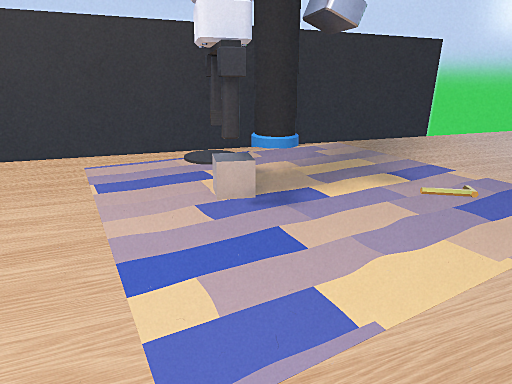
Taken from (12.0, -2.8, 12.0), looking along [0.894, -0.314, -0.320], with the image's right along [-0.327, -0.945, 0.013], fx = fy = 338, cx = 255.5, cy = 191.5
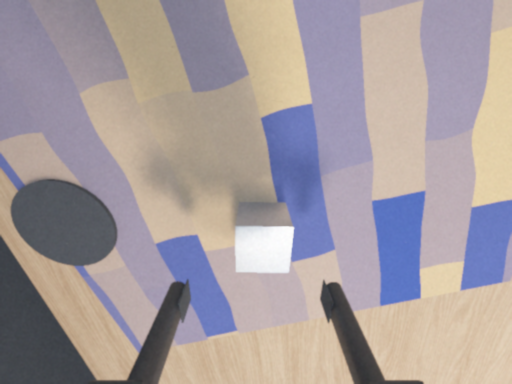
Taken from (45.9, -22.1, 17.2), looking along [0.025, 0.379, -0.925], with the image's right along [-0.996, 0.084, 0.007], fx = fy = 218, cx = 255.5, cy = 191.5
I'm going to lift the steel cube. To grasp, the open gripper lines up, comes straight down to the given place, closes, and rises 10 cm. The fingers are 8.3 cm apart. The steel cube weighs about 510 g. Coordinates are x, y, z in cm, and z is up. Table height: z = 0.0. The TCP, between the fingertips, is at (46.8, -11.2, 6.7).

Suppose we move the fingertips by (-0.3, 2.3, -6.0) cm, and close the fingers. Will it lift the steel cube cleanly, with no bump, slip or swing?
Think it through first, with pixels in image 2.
Open fingertips: (215, 256) and (304, 256)
Their height above the table: 0.7 cm
Way in: clear.
Between the pads: nothing. They close 0.3 cm to the side of it.
Answer: No.

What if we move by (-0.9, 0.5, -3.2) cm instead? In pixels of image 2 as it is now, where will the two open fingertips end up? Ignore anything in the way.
(214, 259) and (321, 260)

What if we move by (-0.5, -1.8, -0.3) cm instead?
(193, 262) and (329, 263)

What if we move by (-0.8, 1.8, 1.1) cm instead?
(203, 324) and (338, 325)

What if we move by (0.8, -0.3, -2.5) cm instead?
(187, 259) and (301, 260)

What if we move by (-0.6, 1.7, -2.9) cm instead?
(212, 275) and (317, 275)

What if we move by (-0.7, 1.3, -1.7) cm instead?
(209, 283) and (324, 283)
